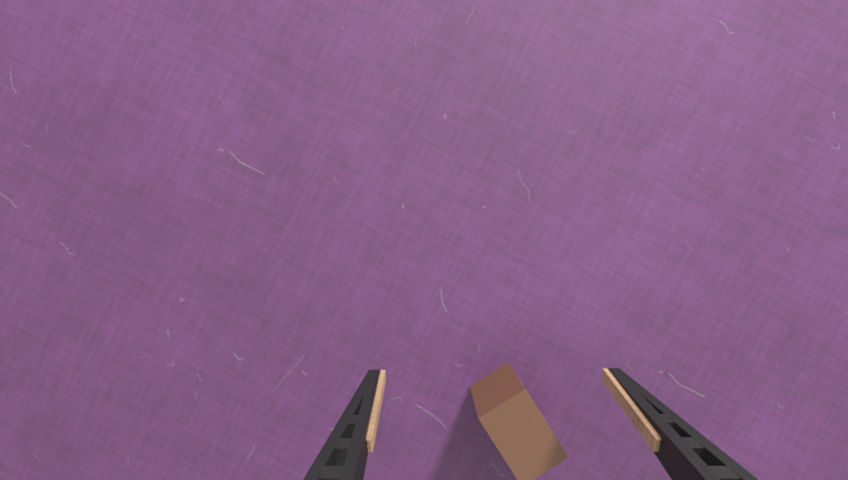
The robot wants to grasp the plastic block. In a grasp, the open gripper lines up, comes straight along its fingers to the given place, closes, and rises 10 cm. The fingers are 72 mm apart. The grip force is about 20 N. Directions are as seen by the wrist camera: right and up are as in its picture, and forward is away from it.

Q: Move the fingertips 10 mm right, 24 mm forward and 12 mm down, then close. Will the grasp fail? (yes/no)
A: yes

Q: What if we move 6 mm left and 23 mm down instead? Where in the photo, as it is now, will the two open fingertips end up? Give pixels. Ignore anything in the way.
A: (369, 443) and (584, 443)

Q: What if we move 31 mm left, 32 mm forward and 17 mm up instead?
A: (321, 306) and (490, 305)

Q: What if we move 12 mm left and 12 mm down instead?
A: (349, 410) and (564, 410)

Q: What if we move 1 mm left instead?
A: (381, 374) and (597, 373)
